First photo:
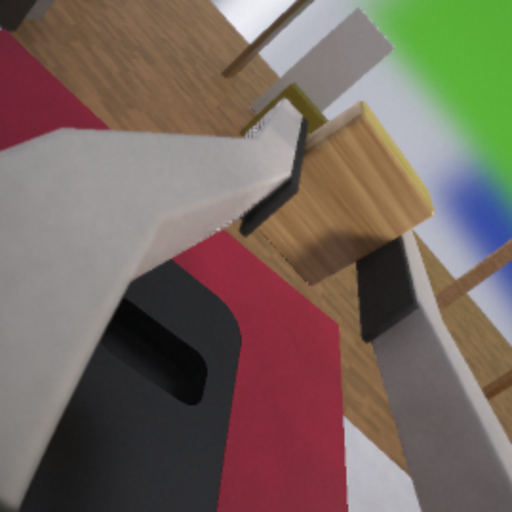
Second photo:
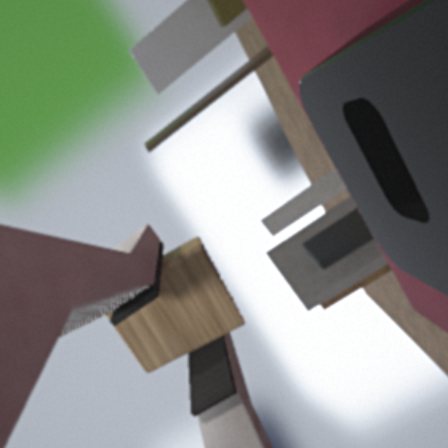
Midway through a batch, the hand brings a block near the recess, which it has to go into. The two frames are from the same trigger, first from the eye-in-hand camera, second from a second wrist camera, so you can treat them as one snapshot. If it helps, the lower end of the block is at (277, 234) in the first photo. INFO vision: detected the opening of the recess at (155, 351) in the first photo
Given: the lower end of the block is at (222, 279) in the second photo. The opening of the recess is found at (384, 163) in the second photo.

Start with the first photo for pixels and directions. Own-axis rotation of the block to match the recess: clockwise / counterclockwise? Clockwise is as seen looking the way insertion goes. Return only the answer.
Counterclockwise

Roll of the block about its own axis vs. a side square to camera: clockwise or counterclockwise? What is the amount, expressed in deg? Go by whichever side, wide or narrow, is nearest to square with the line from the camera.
Counterclockwise, 21°

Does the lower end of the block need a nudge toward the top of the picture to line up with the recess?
No

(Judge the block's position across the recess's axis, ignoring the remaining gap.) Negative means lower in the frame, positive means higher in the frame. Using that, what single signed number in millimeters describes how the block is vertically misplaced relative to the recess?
+2 mm

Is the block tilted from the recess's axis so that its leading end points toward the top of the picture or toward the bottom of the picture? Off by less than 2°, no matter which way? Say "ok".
Up

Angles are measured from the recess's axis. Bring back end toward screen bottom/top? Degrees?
Toward screen top, 7°

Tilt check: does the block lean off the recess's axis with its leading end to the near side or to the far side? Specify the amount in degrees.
Near side, 1°
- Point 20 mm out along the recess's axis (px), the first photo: (217, 301)
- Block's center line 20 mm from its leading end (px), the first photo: (374, 172)
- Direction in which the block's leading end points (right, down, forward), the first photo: [-0.81, 0.52, 0.29]
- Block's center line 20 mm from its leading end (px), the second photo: (142, 321)
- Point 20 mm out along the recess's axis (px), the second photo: (292, 224)
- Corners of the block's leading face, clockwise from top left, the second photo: (199, 235), (238, 307), (246, 324), (203, 246)
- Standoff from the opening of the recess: 38 mm
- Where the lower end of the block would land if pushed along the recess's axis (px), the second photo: (385, 171)
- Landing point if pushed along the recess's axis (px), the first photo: (149, 341)
